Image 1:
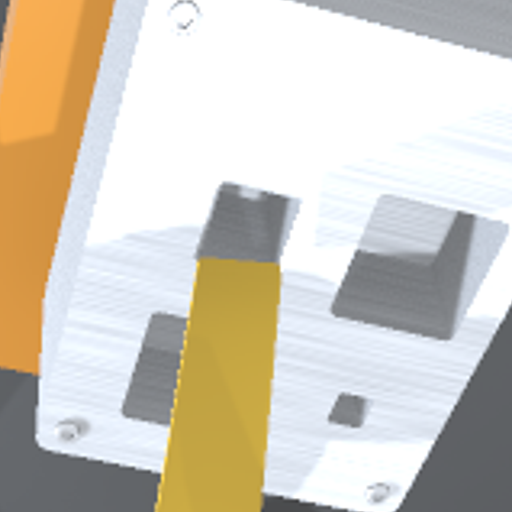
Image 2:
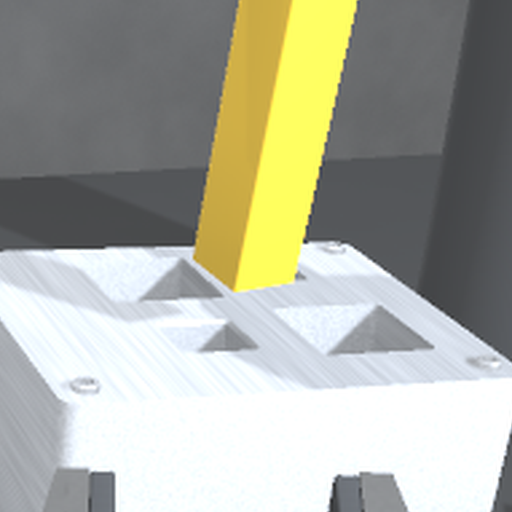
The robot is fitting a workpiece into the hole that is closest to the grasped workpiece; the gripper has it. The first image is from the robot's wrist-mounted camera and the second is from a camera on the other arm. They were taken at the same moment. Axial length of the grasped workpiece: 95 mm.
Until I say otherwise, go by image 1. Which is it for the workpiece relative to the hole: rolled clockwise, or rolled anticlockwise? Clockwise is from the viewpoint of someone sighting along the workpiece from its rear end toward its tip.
Anticlockwise
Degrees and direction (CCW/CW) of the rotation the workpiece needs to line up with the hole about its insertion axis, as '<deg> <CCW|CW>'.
13 CW
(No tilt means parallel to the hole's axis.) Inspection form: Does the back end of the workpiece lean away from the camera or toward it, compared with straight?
The back end leans 3° toward the camera.
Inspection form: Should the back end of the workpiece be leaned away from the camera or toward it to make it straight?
The back end should be leaned 3° away from the camera.
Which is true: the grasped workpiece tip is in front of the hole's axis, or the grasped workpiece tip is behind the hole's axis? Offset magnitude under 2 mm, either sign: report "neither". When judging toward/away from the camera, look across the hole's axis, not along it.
Behind
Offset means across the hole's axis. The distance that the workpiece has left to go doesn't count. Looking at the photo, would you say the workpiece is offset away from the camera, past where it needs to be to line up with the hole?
Yes
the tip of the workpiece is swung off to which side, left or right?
right
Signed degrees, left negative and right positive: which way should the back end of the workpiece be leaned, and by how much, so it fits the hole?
+7°
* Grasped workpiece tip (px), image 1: (236, 298)
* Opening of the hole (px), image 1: (250, 231)
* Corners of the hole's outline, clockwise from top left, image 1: (223, 183), (304, 203), (275, 276), (198, 259)
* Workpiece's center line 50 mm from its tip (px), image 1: (210, 501)
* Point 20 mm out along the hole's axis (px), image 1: (258, 302)
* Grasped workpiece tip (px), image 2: (243, 270)
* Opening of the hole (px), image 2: (206, 335)
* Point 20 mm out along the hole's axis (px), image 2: (220, 226)
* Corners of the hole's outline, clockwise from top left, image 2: (158, 322), (226, 319), (256, 347), (185, 351)
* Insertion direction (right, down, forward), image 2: [-0.09, 0.86, 0.51]
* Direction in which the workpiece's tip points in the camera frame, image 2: [-0.13, 0.78, 0.61]
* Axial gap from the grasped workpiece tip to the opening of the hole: 12.6 mm
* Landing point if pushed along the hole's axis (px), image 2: (233, 337)
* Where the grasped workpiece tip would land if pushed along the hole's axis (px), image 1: (232, 254)
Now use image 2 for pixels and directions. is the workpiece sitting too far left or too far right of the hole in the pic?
too far right
